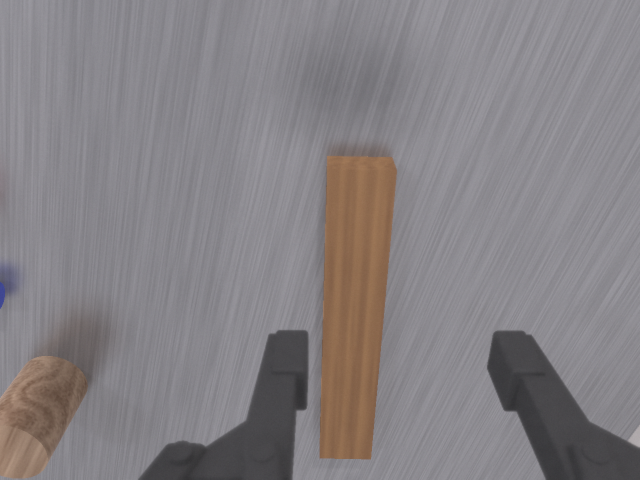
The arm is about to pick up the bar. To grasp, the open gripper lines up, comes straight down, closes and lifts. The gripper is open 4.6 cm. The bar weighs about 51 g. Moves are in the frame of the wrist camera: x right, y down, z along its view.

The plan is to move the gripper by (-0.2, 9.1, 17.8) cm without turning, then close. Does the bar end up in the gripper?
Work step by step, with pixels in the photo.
Open fingertips: (311, 442) and (389, 442)
Their height above the table: 0.4 cm
Way in: clear.
The fingers overlap it by 1.3 cm from their tips.
Width at the pads: 2.8 cm
Once gripped, the pads press on it head-on.
Weight: about 51 g
Center of mass: (351, 325), 8.6 cm horizontally from the middle of where it's gripped
The pads can hold that.
Answer: Yes

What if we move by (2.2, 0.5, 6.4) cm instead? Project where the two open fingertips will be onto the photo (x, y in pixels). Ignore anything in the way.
(370, 328) and (493, 329)

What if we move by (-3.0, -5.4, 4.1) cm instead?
(220, 160) and (359, 160)

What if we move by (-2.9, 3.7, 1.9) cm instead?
(211, 463) and (369, 463)

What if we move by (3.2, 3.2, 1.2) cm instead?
(426, 456) and (593, 457)

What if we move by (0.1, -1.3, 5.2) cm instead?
(314, 282) and (444, 282)

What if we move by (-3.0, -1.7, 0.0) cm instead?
(189, 281) and (370, 282)
